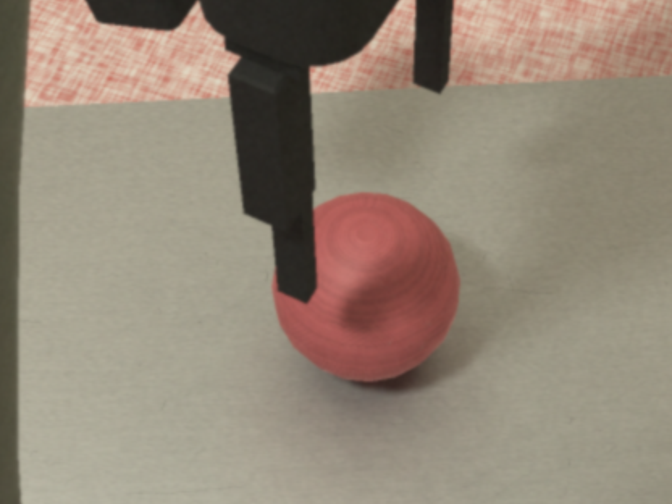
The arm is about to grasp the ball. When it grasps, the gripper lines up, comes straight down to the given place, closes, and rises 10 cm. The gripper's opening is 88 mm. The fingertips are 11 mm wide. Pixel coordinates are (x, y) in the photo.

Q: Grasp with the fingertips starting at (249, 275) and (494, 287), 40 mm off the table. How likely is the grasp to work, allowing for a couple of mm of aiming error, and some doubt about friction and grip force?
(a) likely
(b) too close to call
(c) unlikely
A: a
